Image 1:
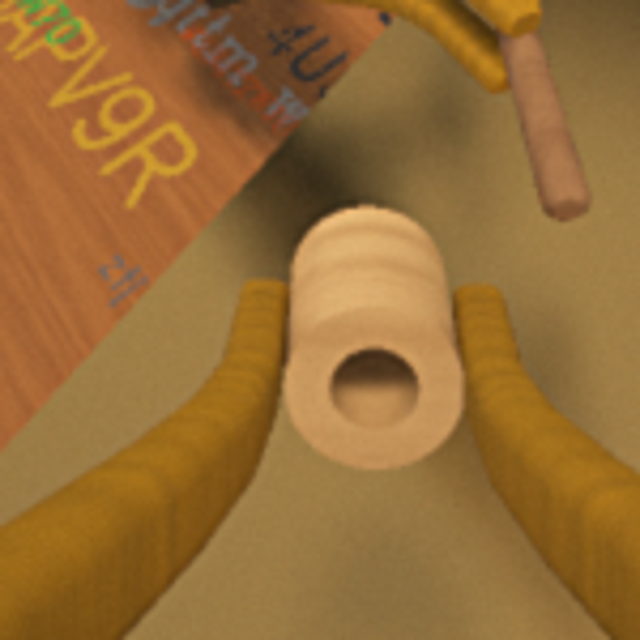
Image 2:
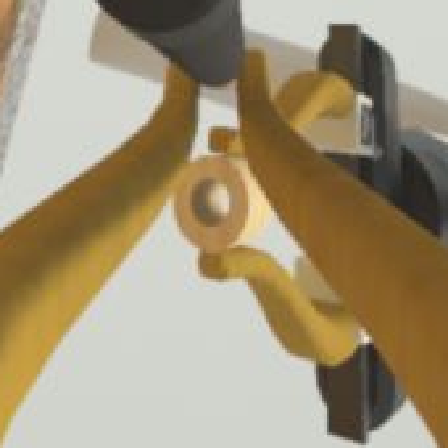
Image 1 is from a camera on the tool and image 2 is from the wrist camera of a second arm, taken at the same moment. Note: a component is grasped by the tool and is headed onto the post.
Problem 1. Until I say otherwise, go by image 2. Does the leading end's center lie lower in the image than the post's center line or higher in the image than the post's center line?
Lower
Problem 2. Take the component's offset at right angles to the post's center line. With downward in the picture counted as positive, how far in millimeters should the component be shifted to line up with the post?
-24.9 mm
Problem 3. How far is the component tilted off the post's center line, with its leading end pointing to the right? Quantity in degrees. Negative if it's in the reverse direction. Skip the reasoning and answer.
-16
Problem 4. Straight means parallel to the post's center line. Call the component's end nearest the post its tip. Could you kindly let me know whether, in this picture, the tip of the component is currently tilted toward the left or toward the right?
The tip is tilted toward the left.
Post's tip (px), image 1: x=568, y=210
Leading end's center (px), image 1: x=367, y=277
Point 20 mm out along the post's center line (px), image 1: x=608, y=347
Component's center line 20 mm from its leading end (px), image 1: x=374, y=388
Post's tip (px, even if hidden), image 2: x=225, y=75
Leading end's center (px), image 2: x=209, y=202
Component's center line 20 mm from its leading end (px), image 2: x=236, y=198
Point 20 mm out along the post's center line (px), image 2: x=228, y=80
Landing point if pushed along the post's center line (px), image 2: x=207, y=205
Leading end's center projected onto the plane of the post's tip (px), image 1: x=364, y=223
